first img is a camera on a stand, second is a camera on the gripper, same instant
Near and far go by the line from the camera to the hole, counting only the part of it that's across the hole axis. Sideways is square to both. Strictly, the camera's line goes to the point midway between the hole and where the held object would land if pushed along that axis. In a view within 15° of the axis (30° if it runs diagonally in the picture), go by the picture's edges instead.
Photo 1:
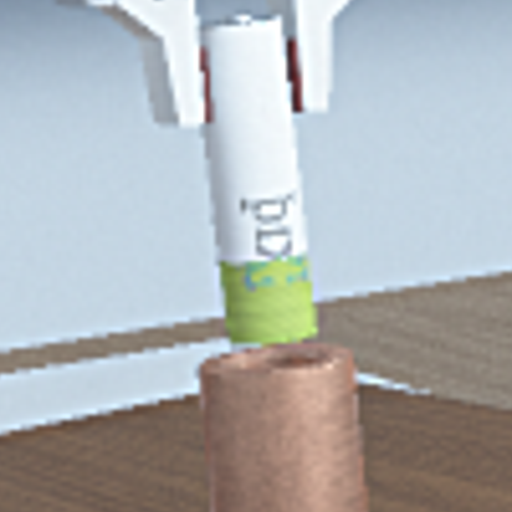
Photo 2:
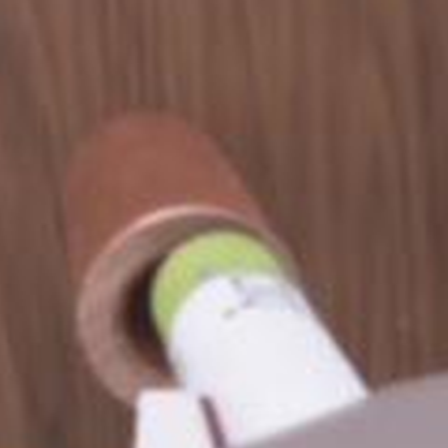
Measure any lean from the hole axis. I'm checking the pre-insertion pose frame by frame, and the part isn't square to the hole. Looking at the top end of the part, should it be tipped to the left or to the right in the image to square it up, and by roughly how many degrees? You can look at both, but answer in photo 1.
To the right, about 2°
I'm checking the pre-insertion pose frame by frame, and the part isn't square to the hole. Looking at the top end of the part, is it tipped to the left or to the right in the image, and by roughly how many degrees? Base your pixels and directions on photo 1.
To the left, about 2°
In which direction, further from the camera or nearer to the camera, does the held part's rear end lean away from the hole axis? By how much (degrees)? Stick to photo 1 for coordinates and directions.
nearer, 1°
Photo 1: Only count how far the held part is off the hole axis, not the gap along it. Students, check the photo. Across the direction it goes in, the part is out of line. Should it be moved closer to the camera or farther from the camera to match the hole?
Farther
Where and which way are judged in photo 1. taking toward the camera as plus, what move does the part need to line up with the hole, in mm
-5.8 mm
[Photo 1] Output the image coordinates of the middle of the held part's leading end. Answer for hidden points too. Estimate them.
(272, 337)
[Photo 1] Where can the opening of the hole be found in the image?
(275, 358)
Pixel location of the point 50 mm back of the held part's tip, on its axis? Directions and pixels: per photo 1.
(244, 95)
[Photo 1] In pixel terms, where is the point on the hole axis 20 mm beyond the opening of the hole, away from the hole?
(266, 262)
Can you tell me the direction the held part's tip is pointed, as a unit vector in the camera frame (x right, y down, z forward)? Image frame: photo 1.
[0.12, 0.99, 0.12]
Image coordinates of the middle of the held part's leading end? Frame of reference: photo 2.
(219, 297)
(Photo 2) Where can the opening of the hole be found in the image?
(193, 319)
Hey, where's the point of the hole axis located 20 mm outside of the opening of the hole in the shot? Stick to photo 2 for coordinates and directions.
(213, 373)
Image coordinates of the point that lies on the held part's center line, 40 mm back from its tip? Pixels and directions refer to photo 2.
(281, 418)
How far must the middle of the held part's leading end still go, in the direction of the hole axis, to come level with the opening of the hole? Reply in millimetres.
5.3 mm
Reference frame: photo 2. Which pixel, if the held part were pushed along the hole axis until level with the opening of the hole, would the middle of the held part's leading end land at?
(214, 285)
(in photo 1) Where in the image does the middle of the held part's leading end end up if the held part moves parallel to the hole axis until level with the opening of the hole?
(274, 363)
